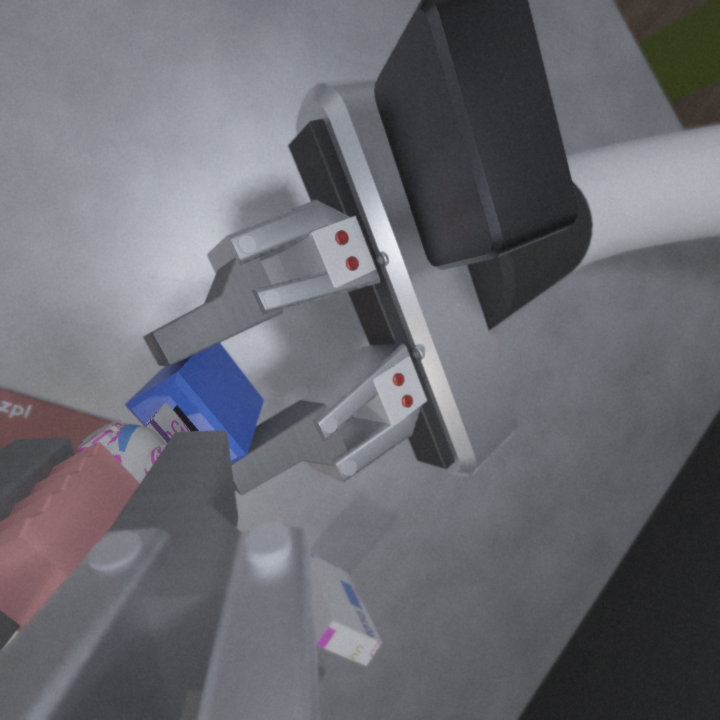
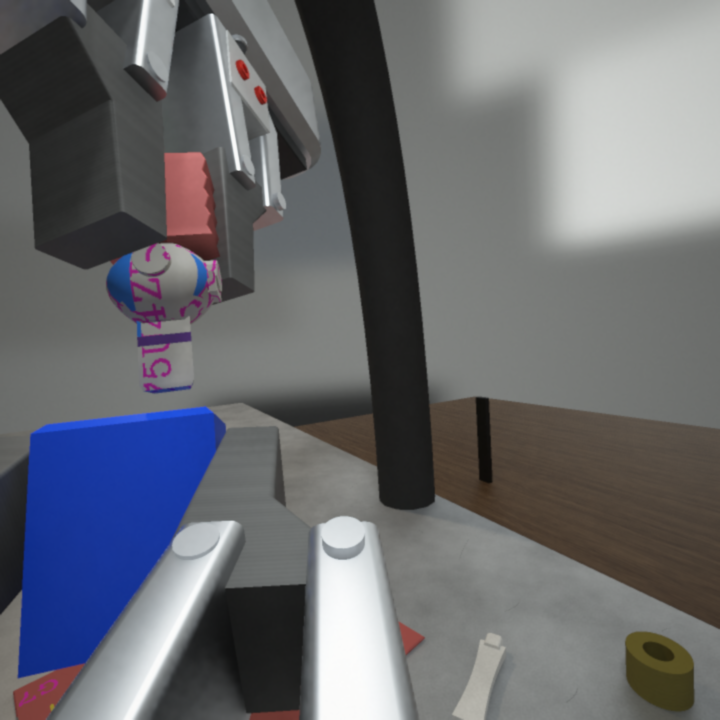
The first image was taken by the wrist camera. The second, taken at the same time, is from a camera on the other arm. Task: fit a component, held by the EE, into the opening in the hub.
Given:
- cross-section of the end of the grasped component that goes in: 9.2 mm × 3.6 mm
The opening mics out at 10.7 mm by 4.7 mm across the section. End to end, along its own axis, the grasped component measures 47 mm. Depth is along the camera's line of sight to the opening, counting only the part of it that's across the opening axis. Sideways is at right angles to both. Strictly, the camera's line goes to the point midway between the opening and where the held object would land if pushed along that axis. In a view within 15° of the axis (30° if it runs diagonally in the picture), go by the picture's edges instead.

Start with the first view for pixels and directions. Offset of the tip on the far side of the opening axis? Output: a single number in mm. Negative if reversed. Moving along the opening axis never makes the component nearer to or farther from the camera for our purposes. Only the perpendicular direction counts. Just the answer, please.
-3.0
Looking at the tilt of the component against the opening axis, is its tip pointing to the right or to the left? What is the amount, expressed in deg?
1 degree left
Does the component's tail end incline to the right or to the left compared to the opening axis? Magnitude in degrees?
1 degree right
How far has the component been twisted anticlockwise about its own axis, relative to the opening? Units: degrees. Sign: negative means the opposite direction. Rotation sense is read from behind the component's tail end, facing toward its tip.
-2
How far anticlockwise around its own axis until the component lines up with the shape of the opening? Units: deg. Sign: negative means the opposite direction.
2
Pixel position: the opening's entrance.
(183, 426)
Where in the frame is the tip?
(173, 420)
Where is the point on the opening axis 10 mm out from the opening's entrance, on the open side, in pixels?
(168, 448)
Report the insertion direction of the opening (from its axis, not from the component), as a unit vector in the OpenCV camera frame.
[-0.09, -0.33, 0.94]
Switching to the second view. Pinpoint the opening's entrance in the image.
(151, 418)
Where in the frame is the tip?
(170, 389)
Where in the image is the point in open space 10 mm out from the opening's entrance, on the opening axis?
(150, 365)
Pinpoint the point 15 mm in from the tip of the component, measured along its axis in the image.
(165, 312)
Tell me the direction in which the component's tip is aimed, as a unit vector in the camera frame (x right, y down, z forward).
[0.16, 0.96, -0.24]
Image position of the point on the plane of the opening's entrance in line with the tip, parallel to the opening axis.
(171, 414)
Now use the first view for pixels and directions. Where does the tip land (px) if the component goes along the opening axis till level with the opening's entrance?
(179, 411)
